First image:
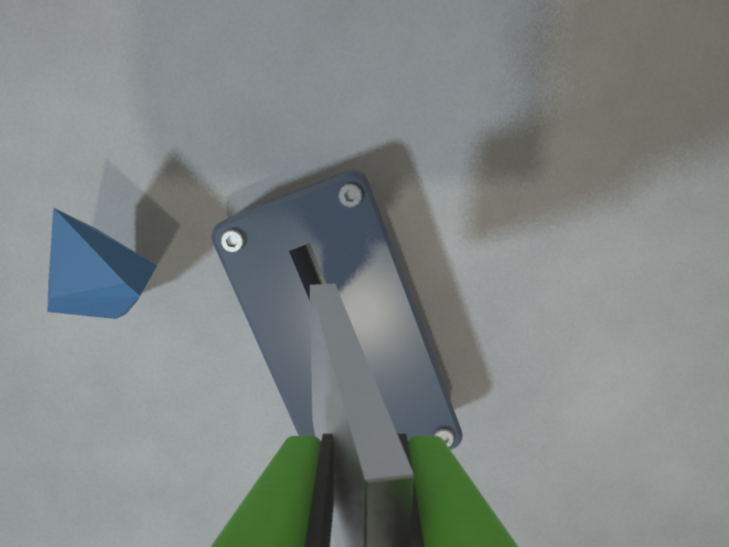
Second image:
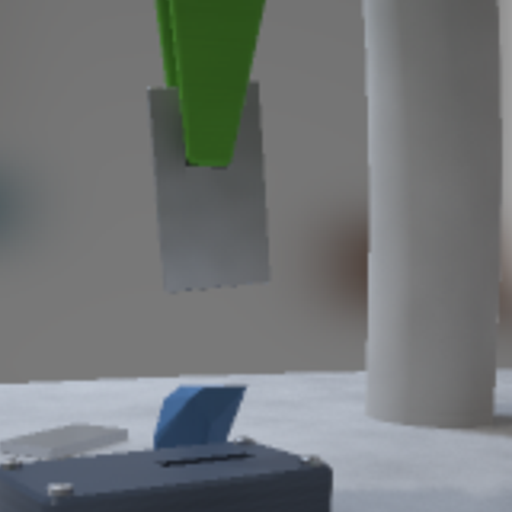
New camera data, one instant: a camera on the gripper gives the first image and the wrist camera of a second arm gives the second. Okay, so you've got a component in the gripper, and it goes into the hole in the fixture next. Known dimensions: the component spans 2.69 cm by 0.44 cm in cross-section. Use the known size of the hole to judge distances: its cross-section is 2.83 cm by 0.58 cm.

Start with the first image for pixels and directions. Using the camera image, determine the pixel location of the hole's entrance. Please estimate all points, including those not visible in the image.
[319, 297]

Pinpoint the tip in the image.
[323, 353]

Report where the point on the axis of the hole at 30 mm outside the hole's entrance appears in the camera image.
[310, 333]

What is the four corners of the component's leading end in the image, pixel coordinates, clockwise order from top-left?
[309, 284], [335, 283], [335, 417], [312, 419]

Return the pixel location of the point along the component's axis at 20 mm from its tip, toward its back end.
[339, 414]

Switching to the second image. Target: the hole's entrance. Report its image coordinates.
[206, 459]

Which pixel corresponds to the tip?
[216, 285]

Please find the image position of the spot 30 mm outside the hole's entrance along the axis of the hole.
[208, 346]

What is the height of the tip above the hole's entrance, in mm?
45.9 mm

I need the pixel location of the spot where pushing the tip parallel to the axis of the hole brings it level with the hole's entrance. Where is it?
[214, 462]

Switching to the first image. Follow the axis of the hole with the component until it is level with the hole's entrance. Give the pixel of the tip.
[333, 291]

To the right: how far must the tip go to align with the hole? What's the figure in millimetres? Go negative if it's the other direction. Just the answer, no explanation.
-3.6

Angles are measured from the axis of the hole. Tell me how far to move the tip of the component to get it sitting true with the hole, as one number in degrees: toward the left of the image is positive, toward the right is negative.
-10°

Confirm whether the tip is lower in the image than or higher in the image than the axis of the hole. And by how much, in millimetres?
higher, 1.4 mm

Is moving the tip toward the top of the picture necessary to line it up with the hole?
no

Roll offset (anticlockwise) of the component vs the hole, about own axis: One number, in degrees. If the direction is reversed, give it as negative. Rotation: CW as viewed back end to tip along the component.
-21

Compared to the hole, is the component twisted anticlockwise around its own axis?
no

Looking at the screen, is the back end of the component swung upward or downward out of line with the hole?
downward
